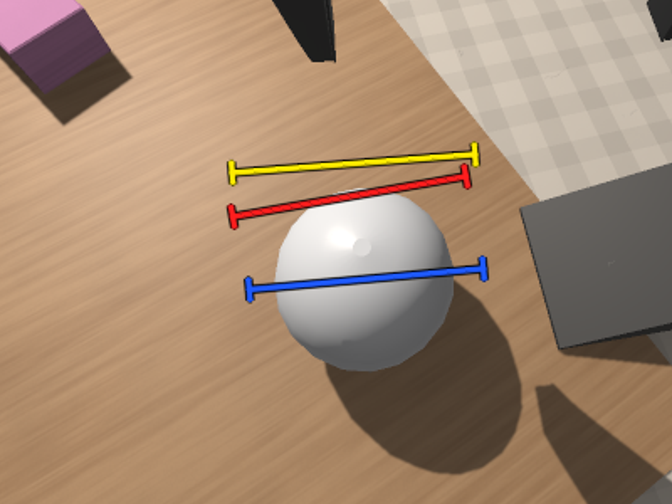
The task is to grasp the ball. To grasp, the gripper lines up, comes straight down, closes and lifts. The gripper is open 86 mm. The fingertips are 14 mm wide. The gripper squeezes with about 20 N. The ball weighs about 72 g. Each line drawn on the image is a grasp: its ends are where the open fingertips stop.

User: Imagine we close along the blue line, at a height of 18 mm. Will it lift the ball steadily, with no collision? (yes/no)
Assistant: yes
